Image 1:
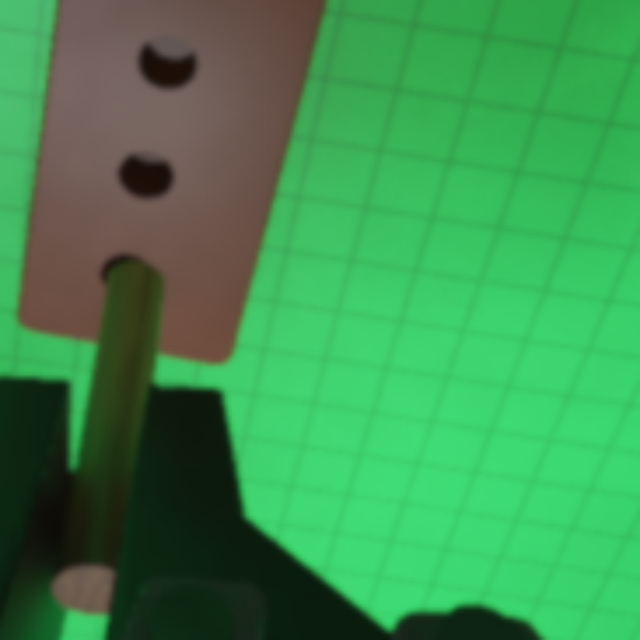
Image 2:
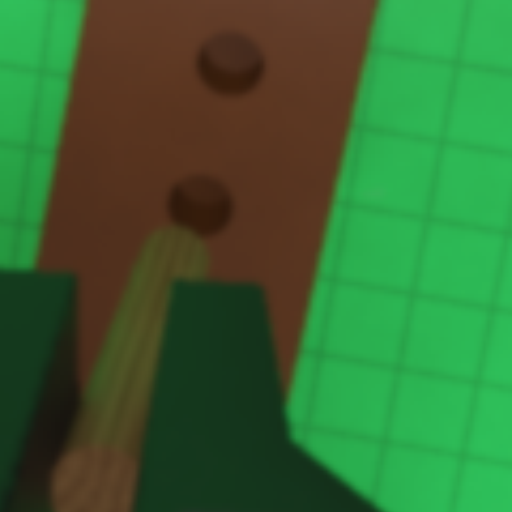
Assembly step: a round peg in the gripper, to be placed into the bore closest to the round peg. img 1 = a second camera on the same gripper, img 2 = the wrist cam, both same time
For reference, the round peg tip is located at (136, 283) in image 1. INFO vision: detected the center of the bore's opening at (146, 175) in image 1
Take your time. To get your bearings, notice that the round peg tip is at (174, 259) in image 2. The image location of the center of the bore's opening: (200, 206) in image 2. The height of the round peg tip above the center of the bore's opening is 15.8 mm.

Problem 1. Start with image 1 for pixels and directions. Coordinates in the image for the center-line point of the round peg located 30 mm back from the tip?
(95, 575)
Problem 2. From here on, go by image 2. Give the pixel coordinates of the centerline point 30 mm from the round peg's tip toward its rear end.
(103, 480)
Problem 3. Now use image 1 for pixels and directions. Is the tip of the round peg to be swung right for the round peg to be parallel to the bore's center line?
yes
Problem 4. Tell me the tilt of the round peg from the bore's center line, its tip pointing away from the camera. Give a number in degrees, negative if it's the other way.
-2
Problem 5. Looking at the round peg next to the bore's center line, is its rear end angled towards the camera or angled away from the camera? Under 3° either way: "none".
none
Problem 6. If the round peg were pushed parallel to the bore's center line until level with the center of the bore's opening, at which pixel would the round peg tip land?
(153, 192)
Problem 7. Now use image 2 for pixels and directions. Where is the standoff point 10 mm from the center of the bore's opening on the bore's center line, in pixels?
(190, 253)
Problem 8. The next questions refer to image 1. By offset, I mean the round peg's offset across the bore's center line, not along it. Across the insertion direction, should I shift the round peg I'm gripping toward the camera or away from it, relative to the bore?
I should shift it toward the camera.
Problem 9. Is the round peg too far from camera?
Yes
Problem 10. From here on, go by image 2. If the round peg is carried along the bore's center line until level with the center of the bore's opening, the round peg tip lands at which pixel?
(192, 183)
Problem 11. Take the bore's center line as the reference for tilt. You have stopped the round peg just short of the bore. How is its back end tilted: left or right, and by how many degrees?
Left, 2°
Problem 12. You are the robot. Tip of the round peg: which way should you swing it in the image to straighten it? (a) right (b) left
b
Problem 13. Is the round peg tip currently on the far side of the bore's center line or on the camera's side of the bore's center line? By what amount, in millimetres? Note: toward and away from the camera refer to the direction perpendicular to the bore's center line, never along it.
camera's side, 2.1 mm
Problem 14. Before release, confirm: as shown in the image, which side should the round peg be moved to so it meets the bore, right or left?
Right
